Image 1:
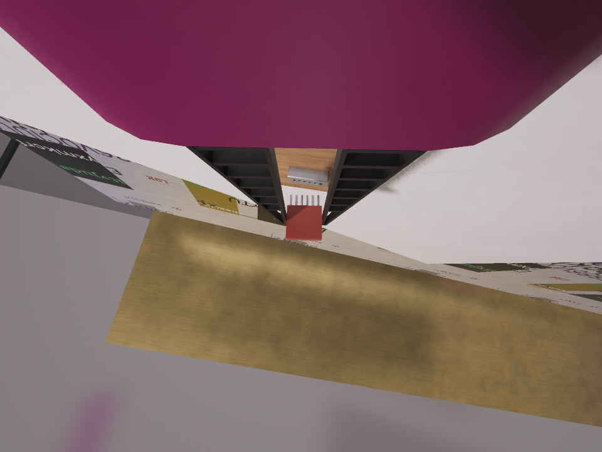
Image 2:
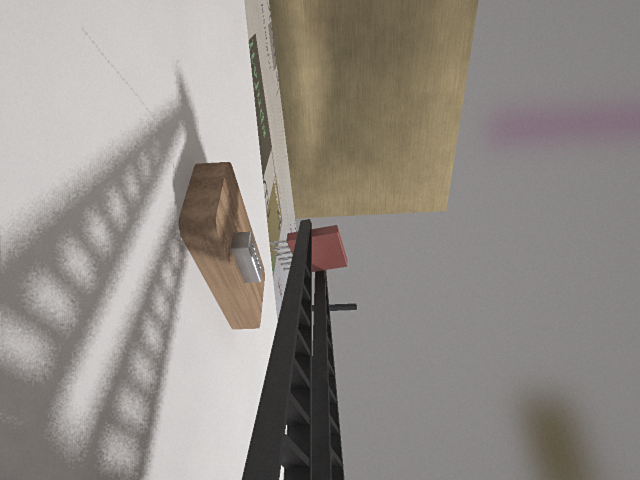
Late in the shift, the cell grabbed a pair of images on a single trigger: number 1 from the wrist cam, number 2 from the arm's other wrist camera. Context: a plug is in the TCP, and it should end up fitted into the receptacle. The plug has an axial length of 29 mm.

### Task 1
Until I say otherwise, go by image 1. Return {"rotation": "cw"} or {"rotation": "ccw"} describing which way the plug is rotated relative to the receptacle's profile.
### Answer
{"rotation": "cw"}

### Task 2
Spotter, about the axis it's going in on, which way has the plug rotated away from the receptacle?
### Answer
Clockwise

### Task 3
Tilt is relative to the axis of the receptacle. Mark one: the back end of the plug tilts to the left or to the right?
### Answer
right
